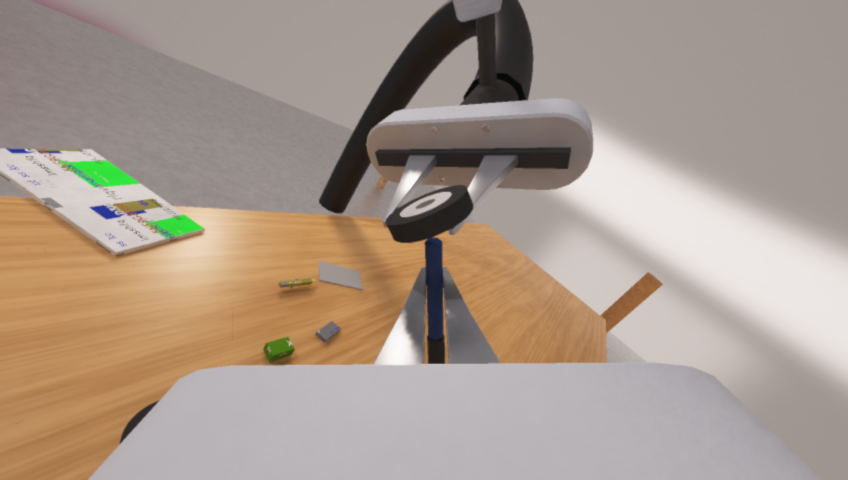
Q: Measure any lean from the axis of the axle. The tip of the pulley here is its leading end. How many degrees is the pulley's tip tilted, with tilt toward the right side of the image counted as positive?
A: 20.5°

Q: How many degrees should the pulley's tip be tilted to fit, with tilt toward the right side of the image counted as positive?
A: -20.5°
